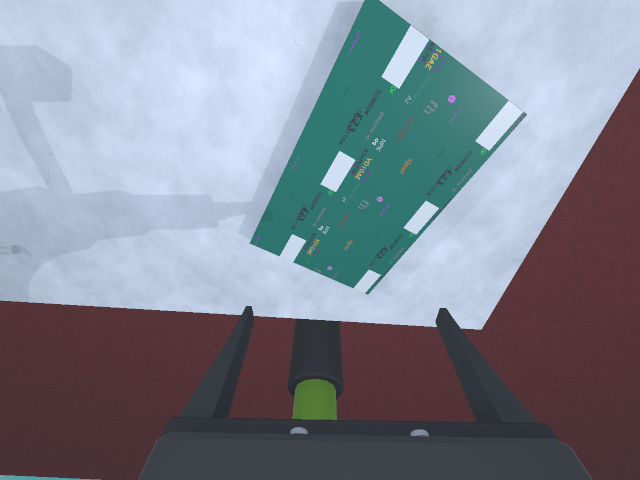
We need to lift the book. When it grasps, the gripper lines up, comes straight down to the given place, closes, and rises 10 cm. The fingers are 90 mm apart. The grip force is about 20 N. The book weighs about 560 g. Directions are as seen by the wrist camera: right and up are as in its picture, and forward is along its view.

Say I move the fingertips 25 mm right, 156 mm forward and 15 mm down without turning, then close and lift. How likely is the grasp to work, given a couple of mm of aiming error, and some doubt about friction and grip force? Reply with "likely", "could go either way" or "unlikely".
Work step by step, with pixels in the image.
Open fingertips: (312, 286) and (395, 286)
Their height above the table: 28 mm
Way in: clear.
Between the pads: nothing. They close 5 mm short of it.
Answer: unlikely
